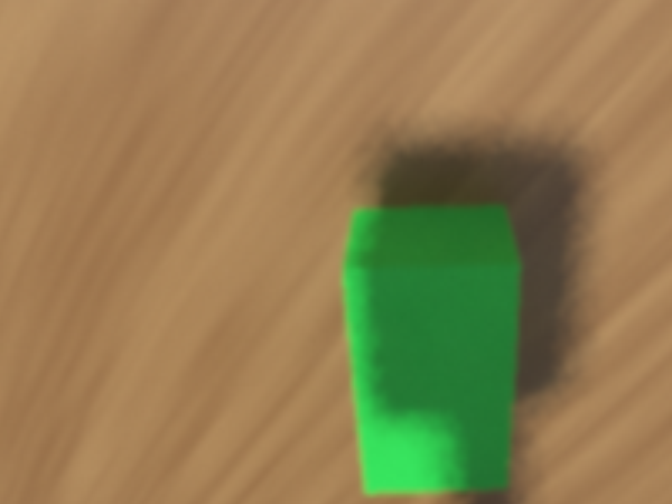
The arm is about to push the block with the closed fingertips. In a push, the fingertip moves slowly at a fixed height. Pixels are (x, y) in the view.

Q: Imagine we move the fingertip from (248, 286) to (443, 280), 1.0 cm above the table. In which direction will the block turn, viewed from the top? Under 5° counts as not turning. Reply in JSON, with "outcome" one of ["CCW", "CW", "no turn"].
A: {"outcome": "CW"}
